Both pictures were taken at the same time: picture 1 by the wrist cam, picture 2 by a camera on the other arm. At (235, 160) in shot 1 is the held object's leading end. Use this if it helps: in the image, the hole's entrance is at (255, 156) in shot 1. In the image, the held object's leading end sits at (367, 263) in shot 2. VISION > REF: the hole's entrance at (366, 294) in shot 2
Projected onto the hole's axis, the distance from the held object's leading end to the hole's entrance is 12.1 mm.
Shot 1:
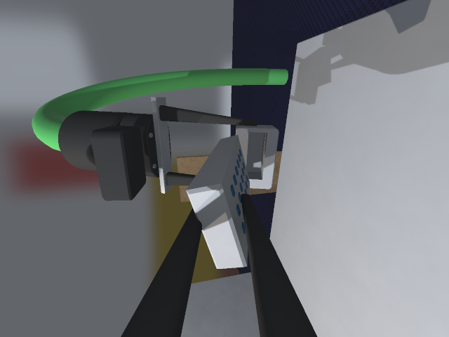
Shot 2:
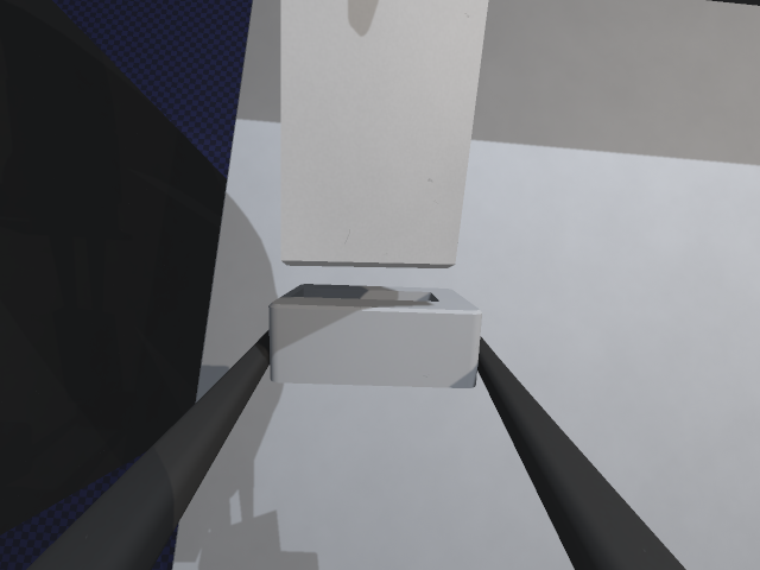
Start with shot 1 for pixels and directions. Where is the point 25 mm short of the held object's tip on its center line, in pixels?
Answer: (233, 171)

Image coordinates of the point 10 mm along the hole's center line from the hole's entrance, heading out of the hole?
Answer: (256, 160)

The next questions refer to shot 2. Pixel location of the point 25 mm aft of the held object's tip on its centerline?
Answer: (373, 165)

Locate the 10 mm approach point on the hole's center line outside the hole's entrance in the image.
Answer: (367, 264)

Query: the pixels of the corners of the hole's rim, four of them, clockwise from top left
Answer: (290, 296), (303, 287), (430, 292), (439, 301)

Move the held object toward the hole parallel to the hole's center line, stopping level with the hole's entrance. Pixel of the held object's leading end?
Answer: (366, 306)

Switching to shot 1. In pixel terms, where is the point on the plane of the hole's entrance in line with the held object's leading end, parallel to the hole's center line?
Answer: (235, 156)

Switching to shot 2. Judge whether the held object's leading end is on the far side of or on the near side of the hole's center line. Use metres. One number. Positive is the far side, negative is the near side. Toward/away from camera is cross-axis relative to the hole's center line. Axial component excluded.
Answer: -0.0188

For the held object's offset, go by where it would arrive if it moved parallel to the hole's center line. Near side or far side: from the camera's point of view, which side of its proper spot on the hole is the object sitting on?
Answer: Near side

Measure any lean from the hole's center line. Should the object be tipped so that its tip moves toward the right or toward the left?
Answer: Its tip should move toward the right.

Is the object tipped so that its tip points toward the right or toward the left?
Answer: Its tip points toward the left.

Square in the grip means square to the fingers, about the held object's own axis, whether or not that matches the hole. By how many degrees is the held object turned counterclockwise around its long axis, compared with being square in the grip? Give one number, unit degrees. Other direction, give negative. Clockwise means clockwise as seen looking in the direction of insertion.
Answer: 17.1

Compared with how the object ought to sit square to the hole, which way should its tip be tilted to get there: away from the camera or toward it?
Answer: Toward it

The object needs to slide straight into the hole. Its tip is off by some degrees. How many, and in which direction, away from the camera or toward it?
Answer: 4.1 degrees, away from the camera.

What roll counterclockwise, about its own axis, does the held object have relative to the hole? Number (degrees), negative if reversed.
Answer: 16.9
